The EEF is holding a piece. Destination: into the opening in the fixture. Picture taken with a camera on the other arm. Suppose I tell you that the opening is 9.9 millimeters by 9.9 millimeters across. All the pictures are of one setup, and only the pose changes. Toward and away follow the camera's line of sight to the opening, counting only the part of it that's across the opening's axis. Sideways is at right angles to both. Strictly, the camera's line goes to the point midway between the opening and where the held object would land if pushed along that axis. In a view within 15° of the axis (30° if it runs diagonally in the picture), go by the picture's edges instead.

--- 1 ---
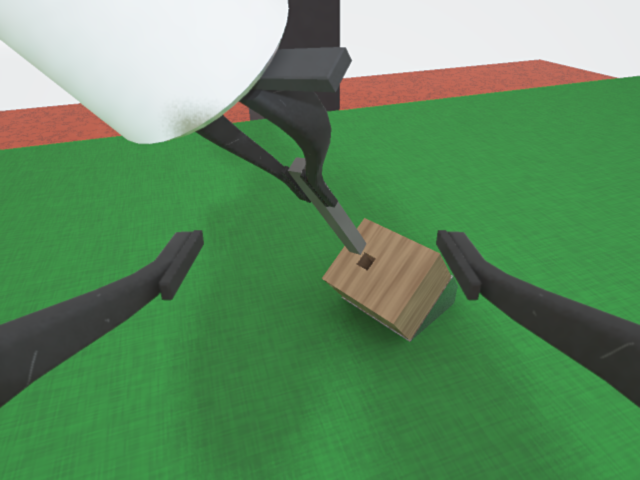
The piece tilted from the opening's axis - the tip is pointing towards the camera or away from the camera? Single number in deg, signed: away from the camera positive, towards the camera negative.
-4
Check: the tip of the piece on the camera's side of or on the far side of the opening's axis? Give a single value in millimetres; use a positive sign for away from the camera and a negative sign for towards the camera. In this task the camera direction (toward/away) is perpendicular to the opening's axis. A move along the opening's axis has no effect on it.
0.5
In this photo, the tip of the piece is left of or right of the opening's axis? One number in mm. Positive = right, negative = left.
1.8
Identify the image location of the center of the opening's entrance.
(366, 261)
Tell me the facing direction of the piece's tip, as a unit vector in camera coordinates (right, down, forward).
[0.43, 0.52, 0.74]
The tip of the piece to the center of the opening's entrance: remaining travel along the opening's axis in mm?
17.4 mm

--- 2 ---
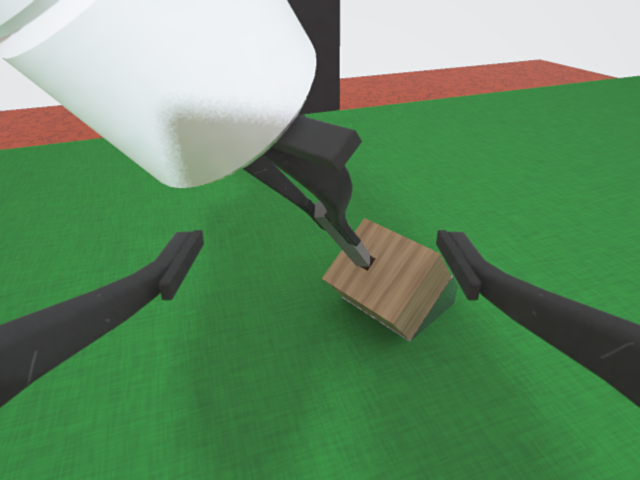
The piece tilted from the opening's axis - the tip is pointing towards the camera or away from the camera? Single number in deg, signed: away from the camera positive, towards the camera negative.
9
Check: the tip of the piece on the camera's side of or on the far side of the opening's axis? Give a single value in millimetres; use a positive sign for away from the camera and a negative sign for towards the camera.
1.2
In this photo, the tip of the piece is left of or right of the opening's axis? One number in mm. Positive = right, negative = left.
-0.8
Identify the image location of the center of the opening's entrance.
(366, 261)
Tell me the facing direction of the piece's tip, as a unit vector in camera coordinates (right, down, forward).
[0.34, 0.36, 0.87]
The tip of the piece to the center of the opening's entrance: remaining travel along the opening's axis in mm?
1.1 mm

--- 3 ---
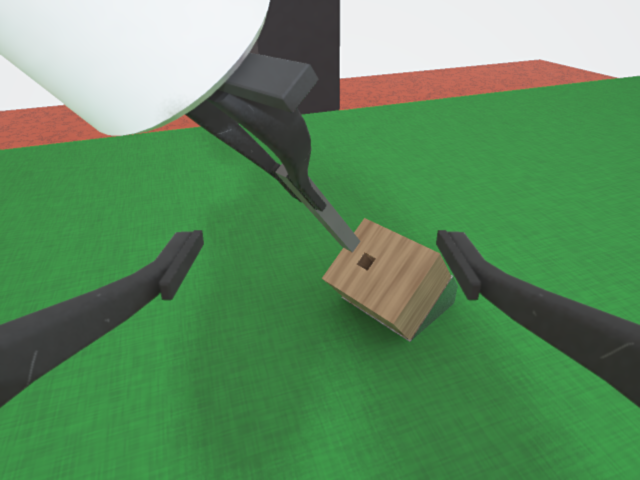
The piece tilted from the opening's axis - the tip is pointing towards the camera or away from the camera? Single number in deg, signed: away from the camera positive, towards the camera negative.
0
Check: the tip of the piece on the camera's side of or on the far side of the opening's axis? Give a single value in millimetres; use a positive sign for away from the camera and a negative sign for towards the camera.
0.0
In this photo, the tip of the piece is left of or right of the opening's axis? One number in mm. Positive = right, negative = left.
0.0
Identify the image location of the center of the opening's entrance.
(366, 261)
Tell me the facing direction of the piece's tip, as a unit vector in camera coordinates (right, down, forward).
[0.44, 0.45, 0.78]
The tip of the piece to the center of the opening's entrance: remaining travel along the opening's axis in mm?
25.6 mm

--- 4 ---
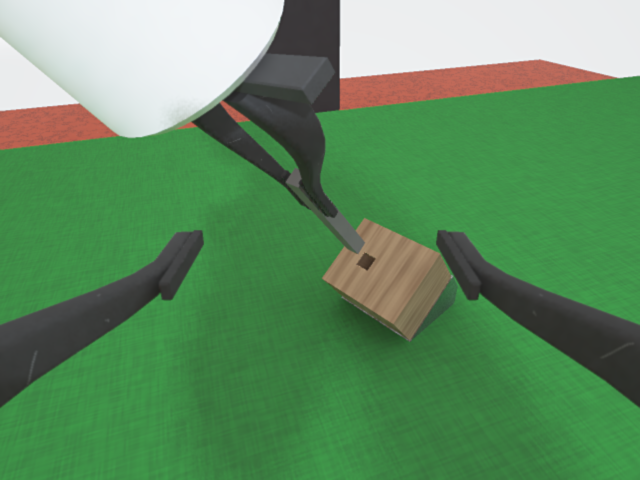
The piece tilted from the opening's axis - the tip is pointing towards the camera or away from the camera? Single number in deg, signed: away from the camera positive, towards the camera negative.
3
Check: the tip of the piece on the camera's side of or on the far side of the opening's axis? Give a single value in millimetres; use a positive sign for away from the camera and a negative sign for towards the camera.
0.6
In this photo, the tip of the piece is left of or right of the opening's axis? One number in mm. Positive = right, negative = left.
1.6
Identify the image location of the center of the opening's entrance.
(366, 261)
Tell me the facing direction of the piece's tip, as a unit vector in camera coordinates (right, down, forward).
[0.42, 0.42, 0.81]
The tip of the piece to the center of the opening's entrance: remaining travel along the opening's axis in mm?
19.9 mm

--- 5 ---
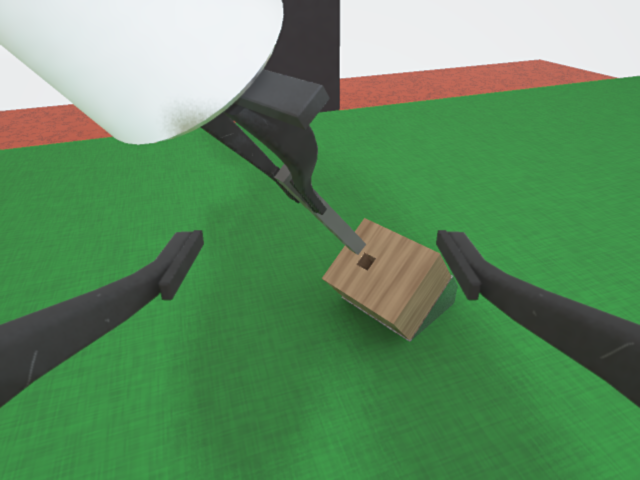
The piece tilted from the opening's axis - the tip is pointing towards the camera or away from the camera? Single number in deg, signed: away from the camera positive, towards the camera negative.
-5
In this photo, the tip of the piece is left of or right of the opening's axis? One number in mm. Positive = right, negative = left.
2.0
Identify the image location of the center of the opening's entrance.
(366, 261)
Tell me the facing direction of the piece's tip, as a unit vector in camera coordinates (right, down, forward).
[0.52, 0.46, 0.72]
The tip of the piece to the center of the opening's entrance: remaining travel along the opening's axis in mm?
19.1 mm
